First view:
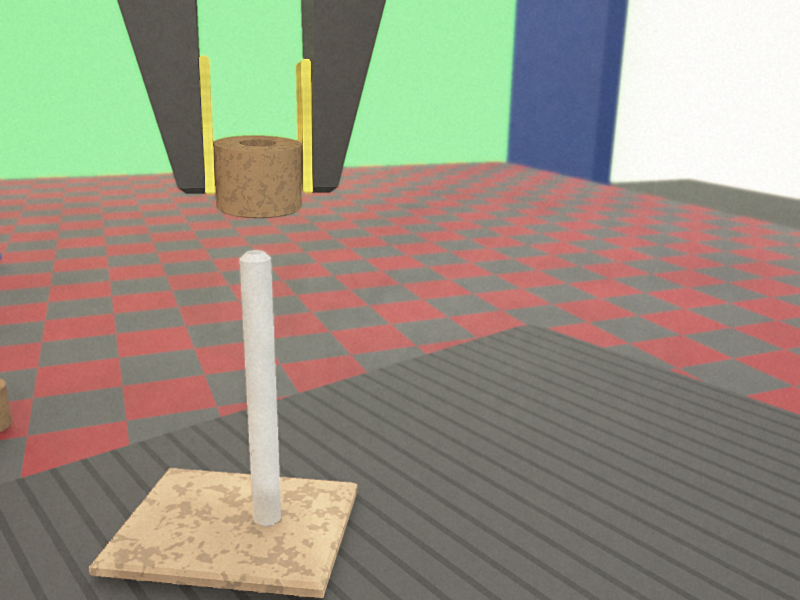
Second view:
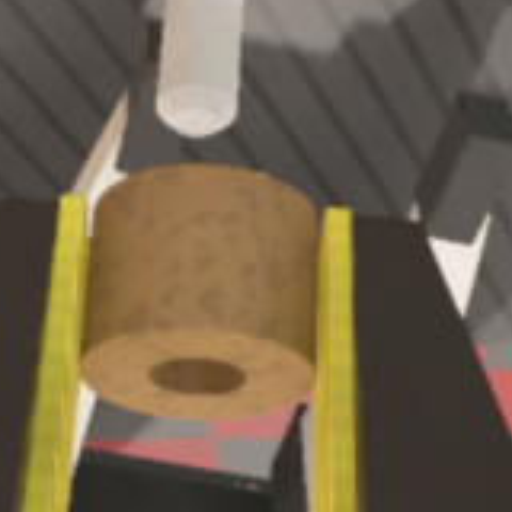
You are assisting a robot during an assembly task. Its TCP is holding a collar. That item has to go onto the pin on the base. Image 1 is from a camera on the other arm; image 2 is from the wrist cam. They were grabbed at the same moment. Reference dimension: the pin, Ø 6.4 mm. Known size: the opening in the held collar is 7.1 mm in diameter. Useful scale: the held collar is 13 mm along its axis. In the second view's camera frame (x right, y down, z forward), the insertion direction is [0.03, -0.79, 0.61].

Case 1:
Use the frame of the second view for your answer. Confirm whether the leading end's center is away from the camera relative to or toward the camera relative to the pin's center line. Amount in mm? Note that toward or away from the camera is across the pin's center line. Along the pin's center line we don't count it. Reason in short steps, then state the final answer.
The second view: leading end at (206, 217), pin at (195, 122)
The first view: leading end at (259, 206), pin at (255, 252)
Let g be the gap along the axis, d the offset away from the second view's camera, and s the offset to the right in the second view
s ≈ 1.3 mm
In the second view it looks 7.1 mm out along the axis: 0.8 g + 0.59 d = 7.1
In the first view it looks 9.2 mm out along the axis: 0.97 g - 0.24 d + 0.01 s = 9.2
Solving: g = 9.3 mm, d = -0.6 mm
=> 0.6 mm toward
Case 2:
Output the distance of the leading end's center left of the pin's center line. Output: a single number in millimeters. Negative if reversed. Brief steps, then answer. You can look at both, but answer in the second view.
Leading end at (206, 217), pin at (195, 122)
Gap along the axis ≈ 9.3 mm
Pushed straight on, it lands at (212, 118)
Its miss has a component of 16.6 px right
Scale that way ≈ 12.58 px/mm
Offset = 16.6 / 12.58 = 1.3 mm
=> -1.3
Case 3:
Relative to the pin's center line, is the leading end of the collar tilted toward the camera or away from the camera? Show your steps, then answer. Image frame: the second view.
Leading end at (206, 217)
10 mm back along its center line: (199, 339)
If it were straight, that would be at (198, 333)
The difference has a component of 6.4 px away from the camera
At about 6.75 px/mm, that's 6.4 / 6.75 = 0.9 mm
Its rear end leans asin(0.9 / 10) = 5° that way, so its leading end points toward the camera
=> Toward
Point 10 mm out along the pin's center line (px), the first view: (252, 204)
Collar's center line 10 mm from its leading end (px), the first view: (258, 157)
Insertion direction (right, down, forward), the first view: [-0.02, 0.95, 0.30]
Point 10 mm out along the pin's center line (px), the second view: (187, 228)
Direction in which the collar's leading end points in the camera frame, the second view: [0.03, -0.85, 0.53]
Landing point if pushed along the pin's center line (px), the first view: (261, 251)
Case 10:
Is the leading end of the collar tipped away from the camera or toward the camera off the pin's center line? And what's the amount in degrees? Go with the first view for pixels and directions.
5 degrees away
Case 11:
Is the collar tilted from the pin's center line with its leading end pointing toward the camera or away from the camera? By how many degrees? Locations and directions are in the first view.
5 degrees away
